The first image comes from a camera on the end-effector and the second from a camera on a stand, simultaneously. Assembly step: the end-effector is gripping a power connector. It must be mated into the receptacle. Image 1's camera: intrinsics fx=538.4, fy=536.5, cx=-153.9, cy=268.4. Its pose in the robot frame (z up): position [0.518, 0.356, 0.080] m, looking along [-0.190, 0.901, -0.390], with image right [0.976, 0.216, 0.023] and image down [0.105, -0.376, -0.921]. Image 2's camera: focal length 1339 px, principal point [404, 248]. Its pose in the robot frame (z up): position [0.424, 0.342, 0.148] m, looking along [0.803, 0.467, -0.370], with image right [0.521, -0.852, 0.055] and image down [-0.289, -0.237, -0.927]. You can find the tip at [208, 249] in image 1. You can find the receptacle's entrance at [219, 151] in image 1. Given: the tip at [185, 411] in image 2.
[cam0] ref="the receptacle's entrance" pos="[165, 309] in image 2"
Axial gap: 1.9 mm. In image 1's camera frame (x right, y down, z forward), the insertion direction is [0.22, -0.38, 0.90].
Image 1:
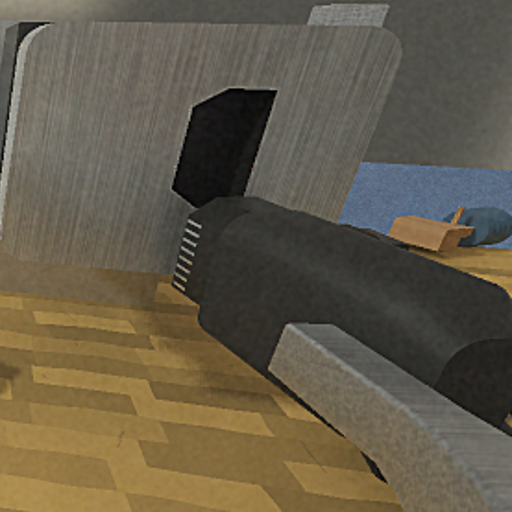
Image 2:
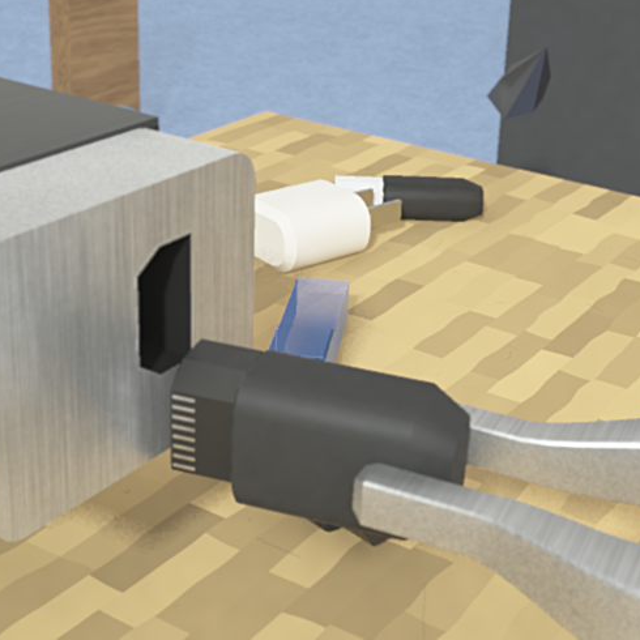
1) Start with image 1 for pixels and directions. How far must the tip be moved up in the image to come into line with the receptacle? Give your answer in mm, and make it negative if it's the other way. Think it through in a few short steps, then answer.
Tip at [208, 249], receptacle at [219, 151]
Gap along the axis ≈ 1.9 mm
Pushed straight in, it lands at [204, 245]
Its miss has a component of 97.3 px down in the image
Scale that way ≈ 5.59 px/mm
Offset = 97.3 / 5.59 = 17.4 mm
=> 17.4
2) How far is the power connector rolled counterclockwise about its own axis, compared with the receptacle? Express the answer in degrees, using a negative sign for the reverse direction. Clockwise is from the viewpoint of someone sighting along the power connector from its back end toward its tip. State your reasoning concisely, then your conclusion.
Across its tip, its midline runs from [194, 297] to [222, 196]
Matched to the receptacle, that would run from [192, 297] to [225, 196]
So it's rolled about 3° counterclockwise
=> 3
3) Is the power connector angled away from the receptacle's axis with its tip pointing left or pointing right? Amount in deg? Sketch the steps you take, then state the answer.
Tip at [208, 249]
30 mm back along its center line: [361, 335]
If it were straight, that would be at [296, 326]
The difference has a component of 73.0 px right
At about 8.8 px/mm, that's 73.0 / 8.8 = 8.3 mm
Its back end leans asin(8.3 / 30) = 16° that way, so its tip points left
=> 16° left
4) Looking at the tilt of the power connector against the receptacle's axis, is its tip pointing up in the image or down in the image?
Up
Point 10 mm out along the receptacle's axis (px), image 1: [245, 162]
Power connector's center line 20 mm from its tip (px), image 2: [309, 438]
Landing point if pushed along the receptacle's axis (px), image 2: [175, 407]
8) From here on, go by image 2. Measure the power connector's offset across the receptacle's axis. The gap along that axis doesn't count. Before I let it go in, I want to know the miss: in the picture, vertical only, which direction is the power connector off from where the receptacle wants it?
Down
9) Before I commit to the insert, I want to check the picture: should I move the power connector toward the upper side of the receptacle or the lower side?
Move it toward the upper side in the picture.
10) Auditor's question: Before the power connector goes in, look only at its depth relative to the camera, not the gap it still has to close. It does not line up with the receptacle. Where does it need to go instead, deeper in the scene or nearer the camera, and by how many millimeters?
Nearer the camera, 11.3 mm
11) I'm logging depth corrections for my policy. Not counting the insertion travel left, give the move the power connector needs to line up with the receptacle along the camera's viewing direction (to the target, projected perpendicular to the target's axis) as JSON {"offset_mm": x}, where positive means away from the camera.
{"offset_mm": -11.3}
